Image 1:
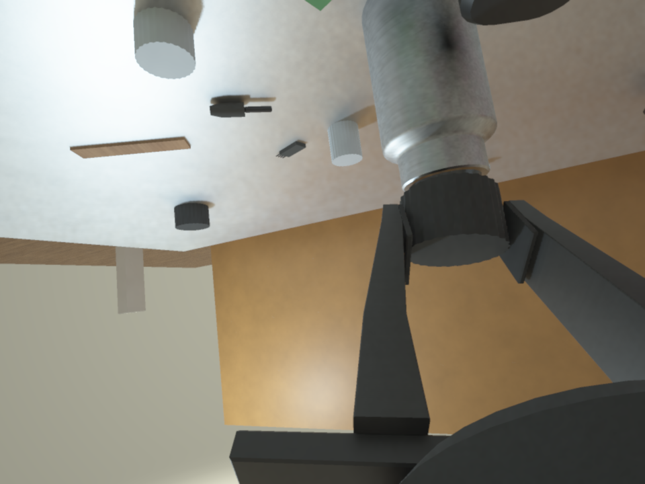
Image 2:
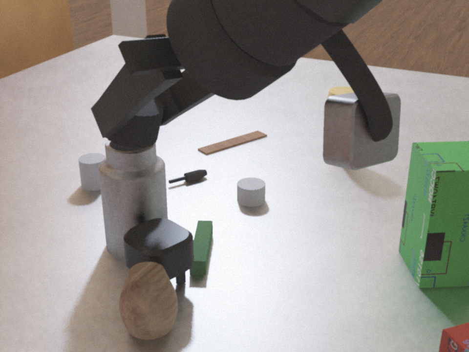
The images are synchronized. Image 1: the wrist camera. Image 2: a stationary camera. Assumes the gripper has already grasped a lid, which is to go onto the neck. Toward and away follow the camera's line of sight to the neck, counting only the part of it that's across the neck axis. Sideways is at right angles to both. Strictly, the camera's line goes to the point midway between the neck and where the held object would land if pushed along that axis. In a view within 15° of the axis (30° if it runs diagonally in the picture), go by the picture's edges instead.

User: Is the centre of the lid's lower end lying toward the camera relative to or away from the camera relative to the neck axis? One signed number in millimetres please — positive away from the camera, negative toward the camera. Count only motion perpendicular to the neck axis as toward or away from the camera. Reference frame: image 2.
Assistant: 0.2
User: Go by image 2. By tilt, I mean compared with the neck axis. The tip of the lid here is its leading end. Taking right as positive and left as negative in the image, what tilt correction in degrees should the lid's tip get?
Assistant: 12.9°
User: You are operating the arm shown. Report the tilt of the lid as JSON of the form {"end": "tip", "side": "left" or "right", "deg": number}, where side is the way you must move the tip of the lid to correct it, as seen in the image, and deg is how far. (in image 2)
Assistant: {"end": "tip", "side": "right", "deg": 12.9}
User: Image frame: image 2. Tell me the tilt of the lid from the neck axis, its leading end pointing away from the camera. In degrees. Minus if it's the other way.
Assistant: 6.7
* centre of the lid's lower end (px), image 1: [447, 197]
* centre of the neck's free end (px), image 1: [444, 182]
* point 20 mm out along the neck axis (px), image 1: [452, 225]
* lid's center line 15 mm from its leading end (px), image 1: [451, 228]
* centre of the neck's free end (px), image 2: [130, 142]
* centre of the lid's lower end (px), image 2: [129, 133]
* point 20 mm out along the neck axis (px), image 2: [128, 117]
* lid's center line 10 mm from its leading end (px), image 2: [131, 121]
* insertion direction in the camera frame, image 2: [0.00, 0.90, 0.44]
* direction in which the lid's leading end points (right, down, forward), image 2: [-0.24, 0.84, 0.49]
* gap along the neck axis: 7.3 mm
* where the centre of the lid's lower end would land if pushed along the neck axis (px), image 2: [130, 142]
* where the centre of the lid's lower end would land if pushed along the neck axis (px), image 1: [444, 182]
